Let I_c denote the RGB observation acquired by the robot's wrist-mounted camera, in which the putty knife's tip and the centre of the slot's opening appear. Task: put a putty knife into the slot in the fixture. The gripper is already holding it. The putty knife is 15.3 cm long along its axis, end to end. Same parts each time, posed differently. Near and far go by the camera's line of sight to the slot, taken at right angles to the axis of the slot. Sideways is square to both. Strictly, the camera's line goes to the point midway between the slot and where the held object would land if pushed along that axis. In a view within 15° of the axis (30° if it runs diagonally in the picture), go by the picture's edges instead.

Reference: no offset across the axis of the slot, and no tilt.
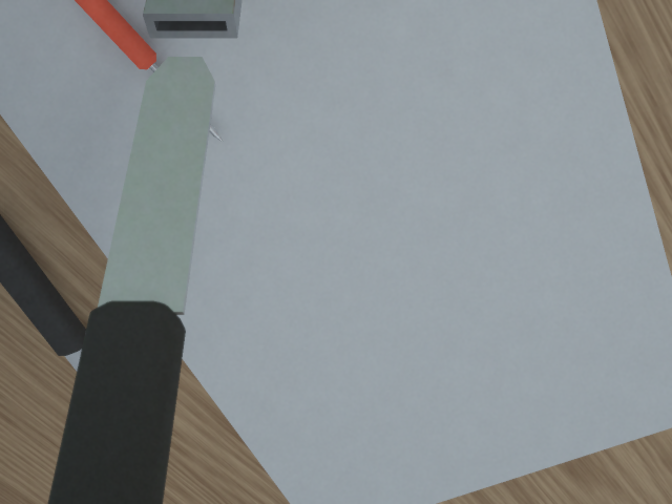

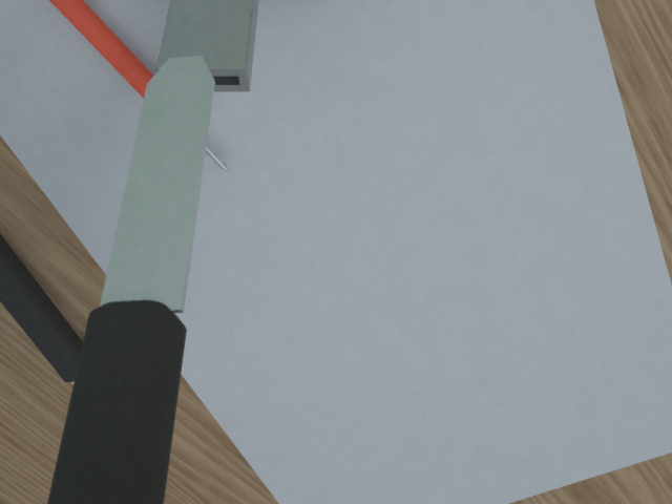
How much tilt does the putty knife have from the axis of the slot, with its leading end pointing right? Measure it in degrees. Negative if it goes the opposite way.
0
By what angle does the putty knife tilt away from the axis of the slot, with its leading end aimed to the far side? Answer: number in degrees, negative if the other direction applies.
0
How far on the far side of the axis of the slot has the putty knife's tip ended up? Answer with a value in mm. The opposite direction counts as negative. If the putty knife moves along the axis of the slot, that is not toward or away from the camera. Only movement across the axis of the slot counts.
-6
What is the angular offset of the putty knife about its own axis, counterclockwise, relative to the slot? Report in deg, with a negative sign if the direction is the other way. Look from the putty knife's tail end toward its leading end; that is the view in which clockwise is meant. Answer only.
7
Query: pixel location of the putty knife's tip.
x=185, y=57

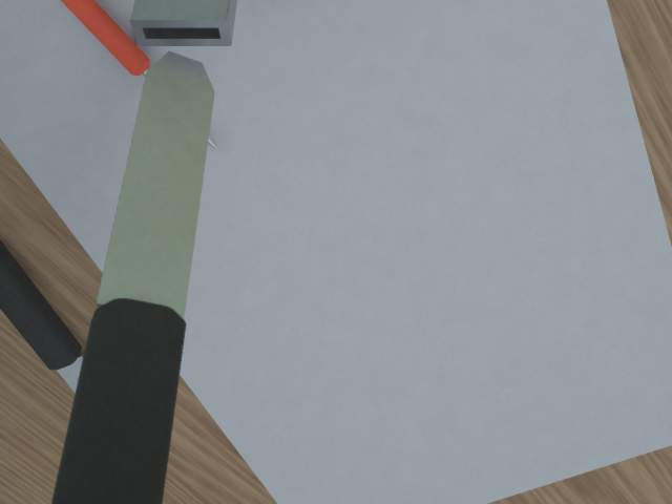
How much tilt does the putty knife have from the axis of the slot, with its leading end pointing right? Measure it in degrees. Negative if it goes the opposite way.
0
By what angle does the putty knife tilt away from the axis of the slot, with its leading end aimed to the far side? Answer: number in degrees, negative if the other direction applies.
0
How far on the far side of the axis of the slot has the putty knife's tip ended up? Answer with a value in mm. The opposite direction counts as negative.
5
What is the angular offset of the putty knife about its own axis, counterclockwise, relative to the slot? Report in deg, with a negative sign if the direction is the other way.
-27
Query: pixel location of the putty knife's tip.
x=185, y=57

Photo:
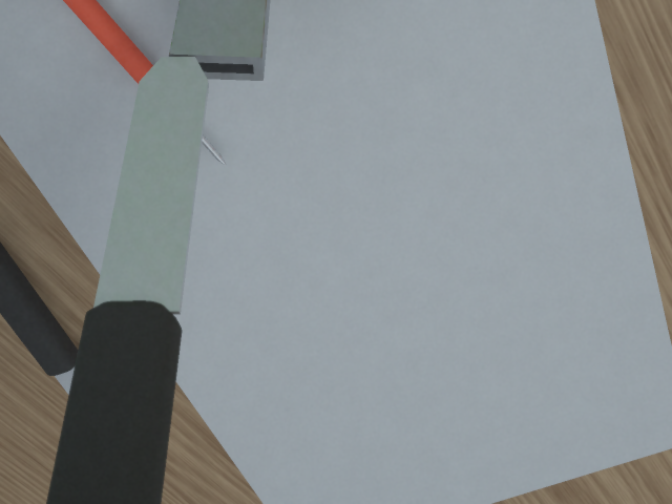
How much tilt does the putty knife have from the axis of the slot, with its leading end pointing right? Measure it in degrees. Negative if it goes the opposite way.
-1
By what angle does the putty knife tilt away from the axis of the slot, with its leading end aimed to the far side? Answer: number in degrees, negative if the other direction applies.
0
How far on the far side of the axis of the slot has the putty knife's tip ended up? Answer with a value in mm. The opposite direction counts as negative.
-1
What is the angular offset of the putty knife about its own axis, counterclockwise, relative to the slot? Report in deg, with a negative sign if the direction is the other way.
3
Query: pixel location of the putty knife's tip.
x=178, y=57

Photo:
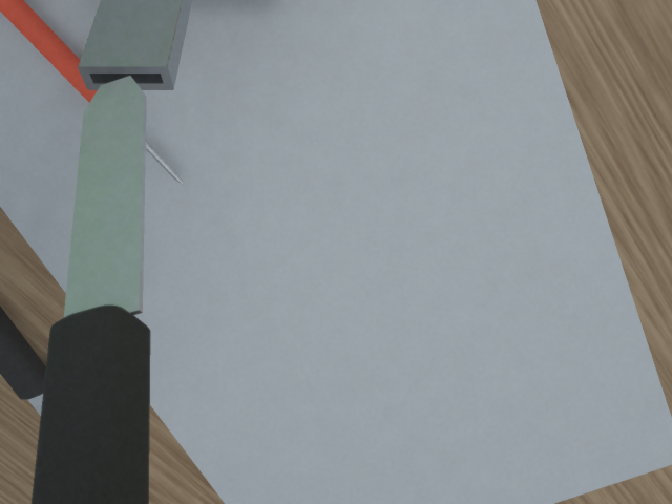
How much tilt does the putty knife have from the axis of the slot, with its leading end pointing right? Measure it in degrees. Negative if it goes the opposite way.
-8
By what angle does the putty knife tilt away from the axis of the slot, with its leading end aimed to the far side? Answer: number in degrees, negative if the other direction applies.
4
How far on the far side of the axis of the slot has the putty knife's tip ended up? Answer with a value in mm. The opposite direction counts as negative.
-1
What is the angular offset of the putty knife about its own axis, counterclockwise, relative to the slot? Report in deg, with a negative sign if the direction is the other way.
15
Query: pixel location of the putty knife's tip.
x=116, y=81

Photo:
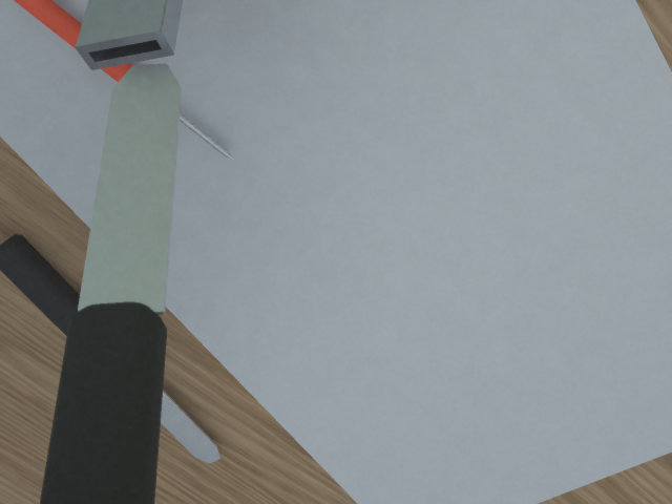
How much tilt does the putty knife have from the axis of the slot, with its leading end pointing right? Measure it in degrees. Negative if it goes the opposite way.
-3
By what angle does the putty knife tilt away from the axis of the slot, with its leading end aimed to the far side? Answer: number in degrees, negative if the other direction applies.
2
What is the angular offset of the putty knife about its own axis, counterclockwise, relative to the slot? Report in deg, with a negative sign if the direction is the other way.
-12
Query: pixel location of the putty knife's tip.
x=150, y=65

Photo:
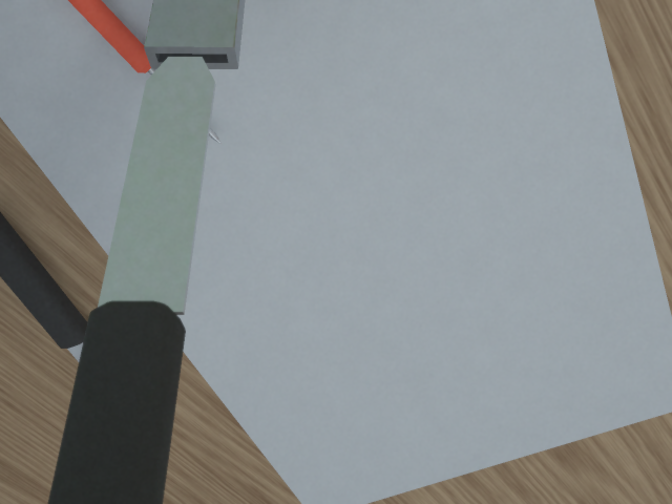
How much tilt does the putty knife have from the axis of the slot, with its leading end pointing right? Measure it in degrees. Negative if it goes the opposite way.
1
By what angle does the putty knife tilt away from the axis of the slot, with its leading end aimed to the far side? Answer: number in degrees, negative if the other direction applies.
3
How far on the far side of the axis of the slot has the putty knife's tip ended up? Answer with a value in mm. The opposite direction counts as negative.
-5
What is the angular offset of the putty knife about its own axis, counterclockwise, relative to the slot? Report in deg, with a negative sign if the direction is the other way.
1
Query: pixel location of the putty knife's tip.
x=185, y=57

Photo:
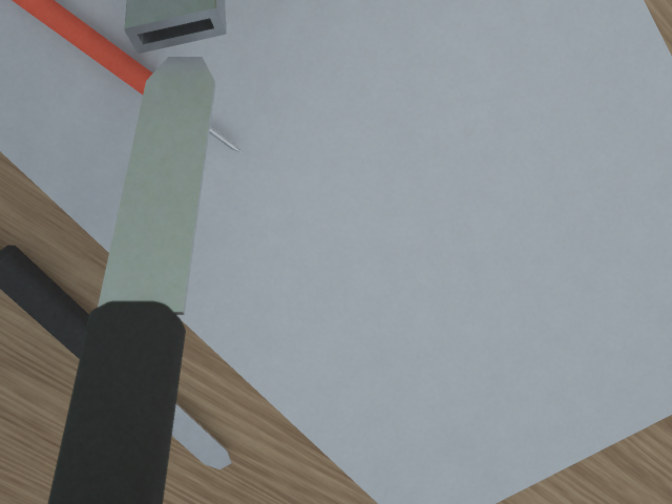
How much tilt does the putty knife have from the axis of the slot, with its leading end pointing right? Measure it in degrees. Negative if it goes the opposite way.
7
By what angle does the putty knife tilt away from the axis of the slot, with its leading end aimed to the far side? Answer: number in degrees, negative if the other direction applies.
-2
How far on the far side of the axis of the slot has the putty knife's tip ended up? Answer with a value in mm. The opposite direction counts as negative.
5
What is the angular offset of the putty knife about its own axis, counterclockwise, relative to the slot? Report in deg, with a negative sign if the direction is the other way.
-9
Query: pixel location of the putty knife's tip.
x=185, y=57
